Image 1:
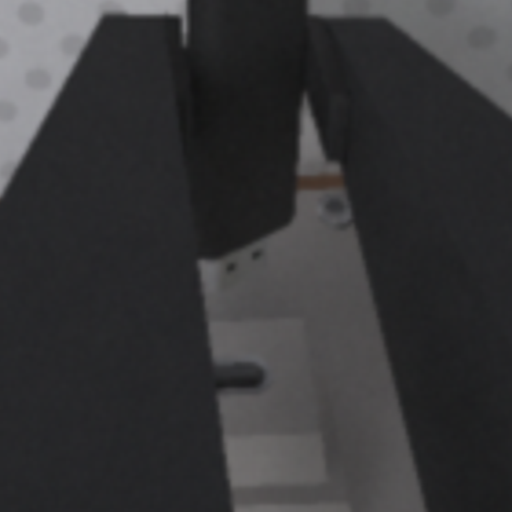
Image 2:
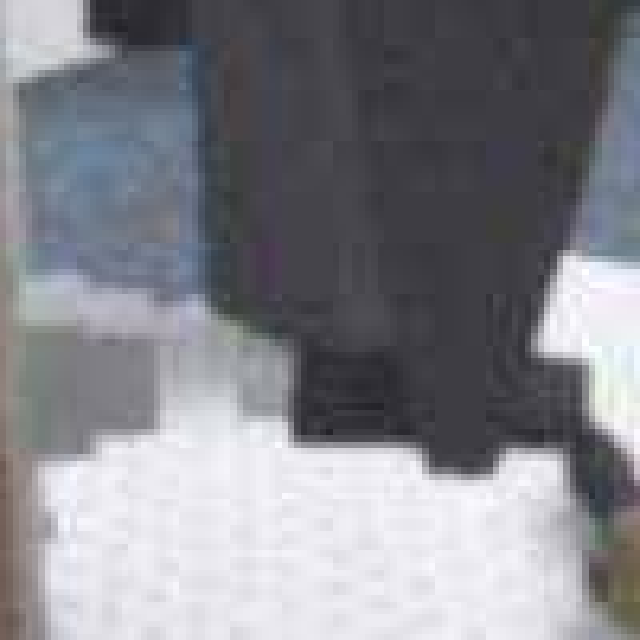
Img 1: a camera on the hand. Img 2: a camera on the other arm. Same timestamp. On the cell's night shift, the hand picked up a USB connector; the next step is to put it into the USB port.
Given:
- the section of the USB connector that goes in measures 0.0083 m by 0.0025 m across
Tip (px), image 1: (236,275)
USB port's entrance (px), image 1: (228,375)
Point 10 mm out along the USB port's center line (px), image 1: (218,313)
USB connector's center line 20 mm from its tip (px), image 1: (243,135)
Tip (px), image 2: (237,394)
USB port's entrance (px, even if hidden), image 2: (153,360)
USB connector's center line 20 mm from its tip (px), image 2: (393,398)
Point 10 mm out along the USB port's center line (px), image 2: (231,355)
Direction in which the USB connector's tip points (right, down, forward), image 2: [-1.00, -0.03, 0.00]
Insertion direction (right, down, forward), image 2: [-0.99, 0.07, -0.13]
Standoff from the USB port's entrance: 10.3 mm
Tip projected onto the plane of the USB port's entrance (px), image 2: (156,400)
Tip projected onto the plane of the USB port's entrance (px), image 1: (246,338)
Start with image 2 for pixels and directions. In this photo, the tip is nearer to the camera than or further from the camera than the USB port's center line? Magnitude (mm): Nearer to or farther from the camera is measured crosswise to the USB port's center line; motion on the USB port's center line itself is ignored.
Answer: 1.1 mm nearer
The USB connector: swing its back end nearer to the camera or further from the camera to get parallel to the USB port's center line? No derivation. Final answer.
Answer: Further
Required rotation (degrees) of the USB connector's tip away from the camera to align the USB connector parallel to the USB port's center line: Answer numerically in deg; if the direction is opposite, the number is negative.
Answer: -8
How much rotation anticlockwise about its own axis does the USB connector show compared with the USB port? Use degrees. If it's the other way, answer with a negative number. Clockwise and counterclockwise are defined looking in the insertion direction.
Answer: 32
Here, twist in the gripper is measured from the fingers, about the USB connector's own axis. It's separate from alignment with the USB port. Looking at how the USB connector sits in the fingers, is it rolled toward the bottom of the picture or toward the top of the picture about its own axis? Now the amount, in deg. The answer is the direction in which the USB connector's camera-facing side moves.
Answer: 29° down
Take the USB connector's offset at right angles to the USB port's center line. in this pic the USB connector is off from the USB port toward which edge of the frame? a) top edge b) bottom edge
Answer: b
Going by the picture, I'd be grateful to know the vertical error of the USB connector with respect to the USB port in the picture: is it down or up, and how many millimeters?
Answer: Down, 5.1 mm
